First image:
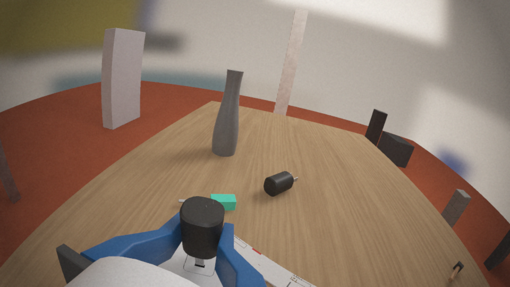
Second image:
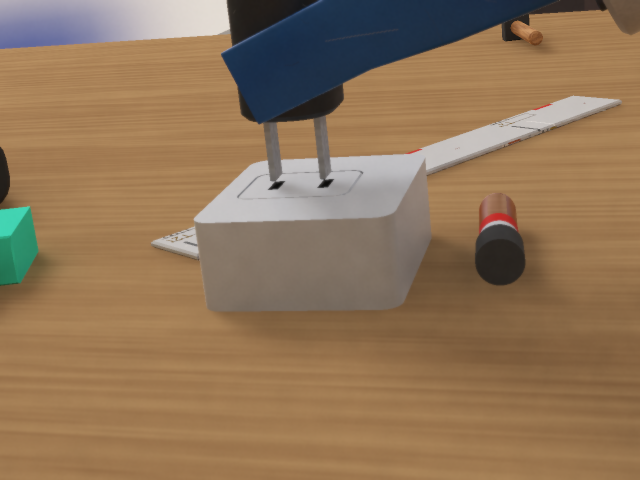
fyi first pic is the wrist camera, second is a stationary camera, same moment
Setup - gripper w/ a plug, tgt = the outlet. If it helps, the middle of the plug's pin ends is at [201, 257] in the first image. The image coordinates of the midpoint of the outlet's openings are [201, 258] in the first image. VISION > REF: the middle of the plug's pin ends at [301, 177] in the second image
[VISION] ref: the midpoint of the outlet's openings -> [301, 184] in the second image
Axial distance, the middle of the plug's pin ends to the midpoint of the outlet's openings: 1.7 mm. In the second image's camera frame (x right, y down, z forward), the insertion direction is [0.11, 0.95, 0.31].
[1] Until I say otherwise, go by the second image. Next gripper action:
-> It's lined up and straight, so push it straight in.
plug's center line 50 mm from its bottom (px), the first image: [202, 212]
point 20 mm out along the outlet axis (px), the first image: [201, 244]
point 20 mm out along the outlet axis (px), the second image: [292, 105]
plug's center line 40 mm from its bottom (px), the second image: [282, 15]
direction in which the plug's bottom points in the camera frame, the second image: [0.11, 0.95, 0.30]
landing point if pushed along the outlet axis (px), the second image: [301, 184]
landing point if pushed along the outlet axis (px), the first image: [201, 258]
